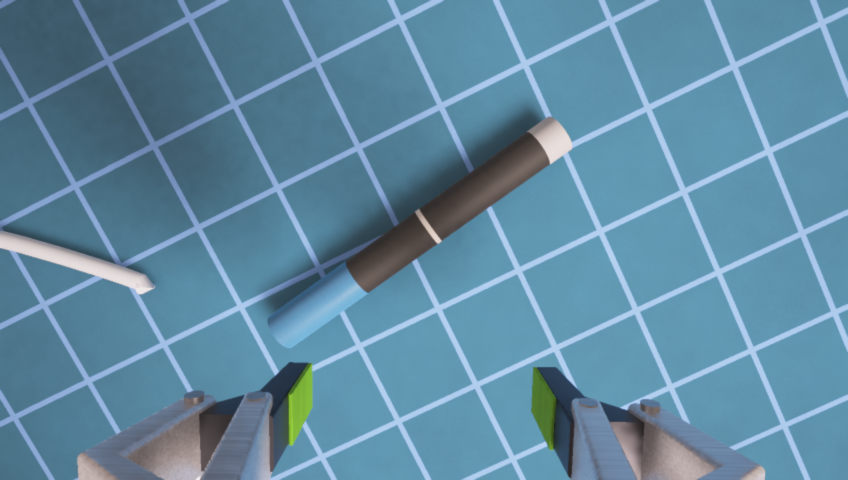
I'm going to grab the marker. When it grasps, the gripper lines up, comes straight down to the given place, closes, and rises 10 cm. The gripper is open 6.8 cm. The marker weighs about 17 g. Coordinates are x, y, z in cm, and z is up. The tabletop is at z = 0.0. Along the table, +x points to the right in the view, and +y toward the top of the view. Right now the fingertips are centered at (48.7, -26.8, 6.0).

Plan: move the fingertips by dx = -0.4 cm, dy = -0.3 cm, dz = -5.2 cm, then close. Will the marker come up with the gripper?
No
